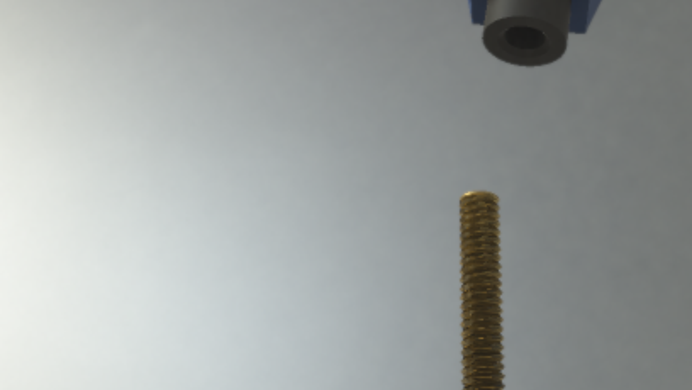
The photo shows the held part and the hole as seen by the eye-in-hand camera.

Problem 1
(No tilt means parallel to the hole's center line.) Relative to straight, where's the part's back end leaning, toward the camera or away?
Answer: It's leaning away from the camera.

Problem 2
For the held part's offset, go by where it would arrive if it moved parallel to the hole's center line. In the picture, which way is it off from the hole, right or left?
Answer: left

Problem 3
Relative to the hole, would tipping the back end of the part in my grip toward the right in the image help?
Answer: No

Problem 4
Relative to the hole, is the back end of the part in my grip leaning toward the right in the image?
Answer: Yes

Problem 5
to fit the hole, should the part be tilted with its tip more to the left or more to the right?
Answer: right
